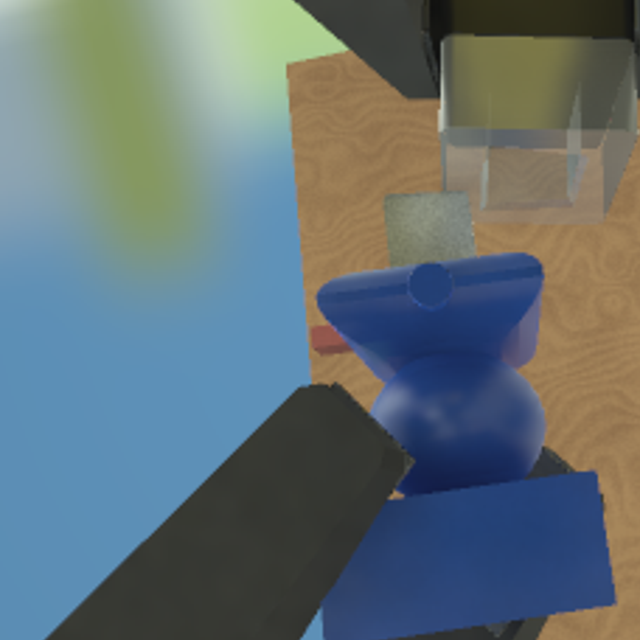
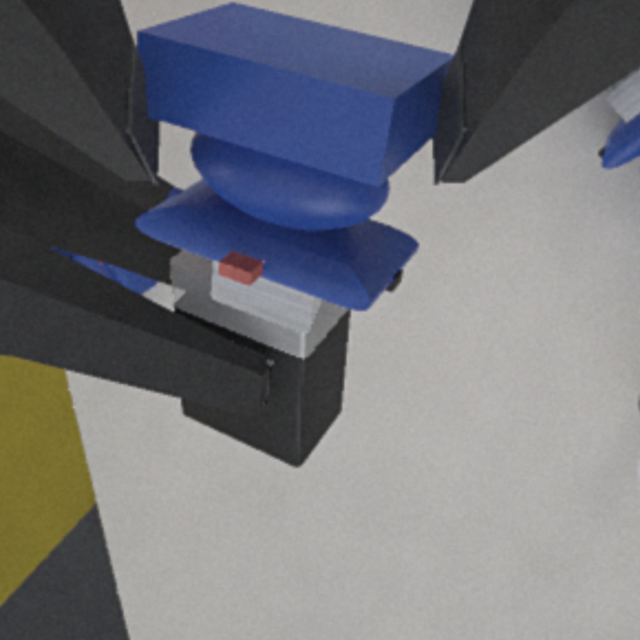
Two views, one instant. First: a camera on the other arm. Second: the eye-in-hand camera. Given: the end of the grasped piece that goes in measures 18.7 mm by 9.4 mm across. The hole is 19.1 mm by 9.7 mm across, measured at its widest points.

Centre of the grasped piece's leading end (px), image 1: (431, 213)
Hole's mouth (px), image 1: (531, 182)
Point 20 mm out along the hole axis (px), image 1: (532, 358)
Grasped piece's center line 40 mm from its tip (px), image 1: (473, 560)
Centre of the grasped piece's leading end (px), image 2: (271, 305)
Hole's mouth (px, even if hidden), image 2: (263, 261)
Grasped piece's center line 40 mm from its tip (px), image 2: (297, 79)
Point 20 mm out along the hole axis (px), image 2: (264, 167)
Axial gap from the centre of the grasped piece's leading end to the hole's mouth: 1 mm
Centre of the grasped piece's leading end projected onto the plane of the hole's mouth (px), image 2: (271, 309)
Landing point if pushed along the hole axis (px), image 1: (431, 206)
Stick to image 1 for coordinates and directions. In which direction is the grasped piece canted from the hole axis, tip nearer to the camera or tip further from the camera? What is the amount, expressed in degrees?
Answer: Nearer, 1°
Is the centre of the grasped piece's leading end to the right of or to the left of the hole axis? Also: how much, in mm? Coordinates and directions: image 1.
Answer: Left, 12 mm
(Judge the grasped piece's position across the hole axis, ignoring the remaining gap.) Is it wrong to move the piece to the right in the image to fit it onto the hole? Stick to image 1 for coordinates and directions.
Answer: No
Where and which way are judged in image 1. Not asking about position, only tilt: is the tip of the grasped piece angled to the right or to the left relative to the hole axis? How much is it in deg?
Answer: Left, 8°
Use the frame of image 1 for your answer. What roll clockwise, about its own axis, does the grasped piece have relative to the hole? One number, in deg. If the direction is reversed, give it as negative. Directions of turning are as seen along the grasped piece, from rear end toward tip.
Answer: -3
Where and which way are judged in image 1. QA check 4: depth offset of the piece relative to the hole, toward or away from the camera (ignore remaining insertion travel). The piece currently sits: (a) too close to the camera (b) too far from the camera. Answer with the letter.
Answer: b
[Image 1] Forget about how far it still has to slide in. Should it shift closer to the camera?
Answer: Yes
